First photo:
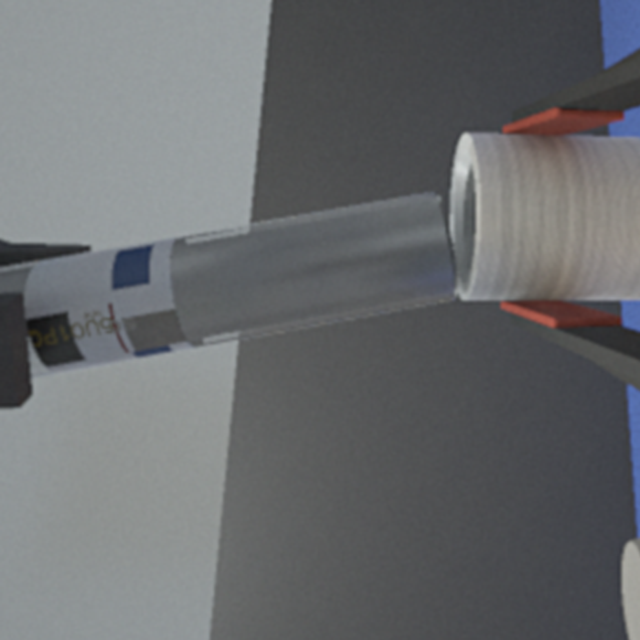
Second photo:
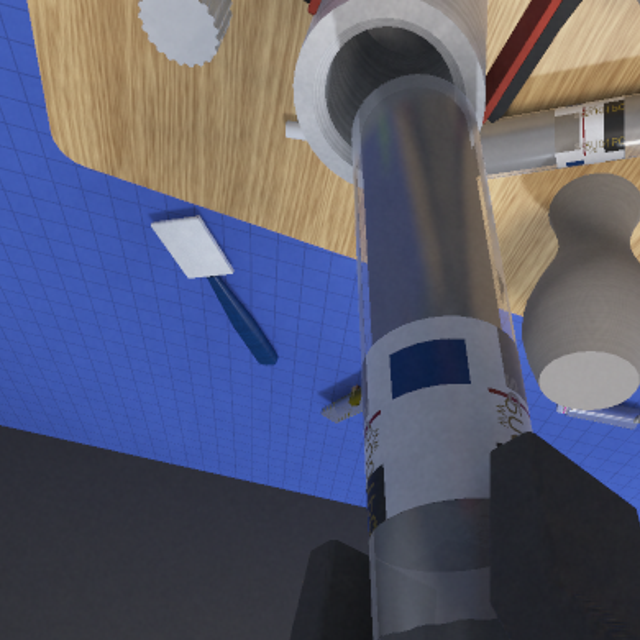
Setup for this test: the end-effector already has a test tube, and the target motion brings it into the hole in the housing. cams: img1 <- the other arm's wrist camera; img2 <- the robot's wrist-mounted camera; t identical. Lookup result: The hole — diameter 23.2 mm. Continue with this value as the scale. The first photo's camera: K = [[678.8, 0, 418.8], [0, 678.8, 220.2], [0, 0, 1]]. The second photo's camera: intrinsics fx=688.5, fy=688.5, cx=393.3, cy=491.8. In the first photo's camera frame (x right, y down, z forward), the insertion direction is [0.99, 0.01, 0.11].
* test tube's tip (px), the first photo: (447, 244)
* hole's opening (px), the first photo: (463, 217)
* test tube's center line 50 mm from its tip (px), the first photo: (200, 289)
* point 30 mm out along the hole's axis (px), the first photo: (314, 215)
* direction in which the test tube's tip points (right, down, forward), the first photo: [0.98, -0.18, 0.07]
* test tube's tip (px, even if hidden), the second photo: (414, 133)
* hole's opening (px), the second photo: (388, 105)
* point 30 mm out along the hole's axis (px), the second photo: (370, 204)
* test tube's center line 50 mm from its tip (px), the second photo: (438, 358)
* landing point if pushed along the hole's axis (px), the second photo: (415, 124)
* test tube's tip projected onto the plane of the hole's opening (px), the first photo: (463, 245)

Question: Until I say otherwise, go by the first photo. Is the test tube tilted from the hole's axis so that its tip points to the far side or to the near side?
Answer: near side

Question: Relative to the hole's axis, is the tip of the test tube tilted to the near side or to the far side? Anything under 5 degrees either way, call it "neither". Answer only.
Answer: neither

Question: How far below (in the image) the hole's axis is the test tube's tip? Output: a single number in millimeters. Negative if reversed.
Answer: +5.7

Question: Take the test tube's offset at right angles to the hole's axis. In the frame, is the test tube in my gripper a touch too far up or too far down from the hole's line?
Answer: down

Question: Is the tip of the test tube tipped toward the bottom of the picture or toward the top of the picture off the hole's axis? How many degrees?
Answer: up, 11 degrees

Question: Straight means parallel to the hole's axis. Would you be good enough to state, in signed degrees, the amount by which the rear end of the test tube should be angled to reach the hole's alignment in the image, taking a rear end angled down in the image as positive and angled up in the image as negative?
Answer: -11°

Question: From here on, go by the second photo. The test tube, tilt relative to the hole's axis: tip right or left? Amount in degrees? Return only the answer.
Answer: left, 9 degrees
